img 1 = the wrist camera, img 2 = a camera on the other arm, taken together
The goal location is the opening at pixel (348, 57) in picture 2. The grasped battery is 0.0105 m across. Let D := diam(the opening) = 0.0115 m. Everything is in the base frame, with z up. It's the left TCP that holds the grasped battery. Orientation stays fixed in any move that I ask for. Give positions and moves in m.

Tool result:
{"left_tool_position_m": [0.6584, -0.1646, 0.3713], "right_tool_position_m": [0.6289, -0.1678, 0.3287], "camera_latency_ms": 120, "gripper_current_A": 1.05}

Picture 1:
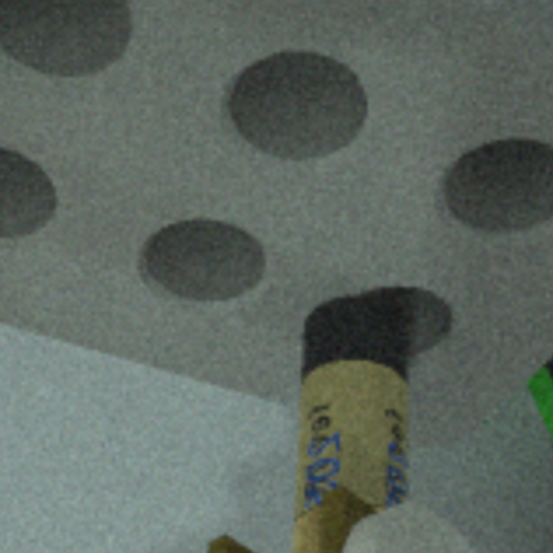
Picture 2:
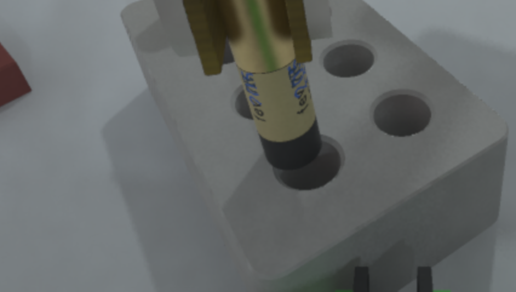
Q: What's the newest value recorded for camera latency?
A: 120 ms

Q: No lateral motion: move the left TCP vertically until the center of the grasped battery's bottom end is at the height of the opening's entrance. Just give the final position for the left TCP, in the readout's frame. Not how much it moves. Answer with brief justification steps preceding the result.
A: Now at [0.6584, -0.1646, 0.3713]
Move by [0.0000, 0.0000, -0.0003]
x: 0.6584 + 0.0000 = 0.6584
y: -0.1646 + 0.0000 = -0.1646
z: 0.3713 - 0.0003 = 0.3710
So: [0.6584, -0.1646, 0.3710]
